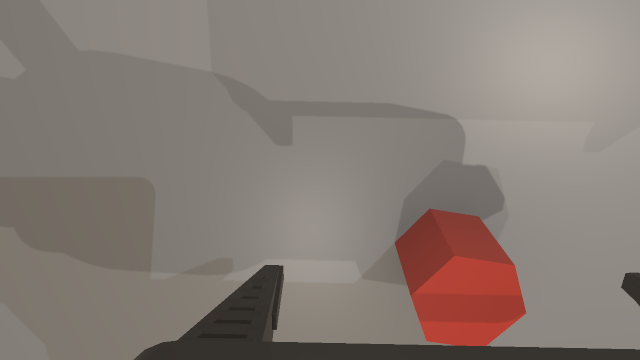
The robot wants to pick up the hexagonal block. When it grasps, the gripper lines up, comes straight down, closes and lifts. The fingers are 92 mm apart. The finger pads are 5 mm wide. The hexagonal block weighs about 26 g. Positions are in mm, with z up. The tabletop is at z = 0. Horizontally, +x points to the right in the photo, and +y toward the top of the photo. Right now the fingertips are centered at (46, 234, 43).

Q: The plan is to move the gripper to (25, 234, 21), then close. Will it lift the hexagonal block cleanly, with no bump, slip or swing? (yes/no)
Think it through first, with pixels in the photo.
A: Open fingertips: (224, 235) and (514, 241)
Their height above the table: 21 mm
Way in: clear.
The fingers overlap it by 11 mm from their tips.
They only catch its edge, so the first finger pushes it aside.
Answer: no

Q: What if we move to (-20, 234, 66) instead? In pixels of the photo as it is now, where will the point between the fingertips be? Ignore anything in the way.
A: (185, 334)

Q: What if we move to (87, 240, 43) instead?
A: (607, 260)
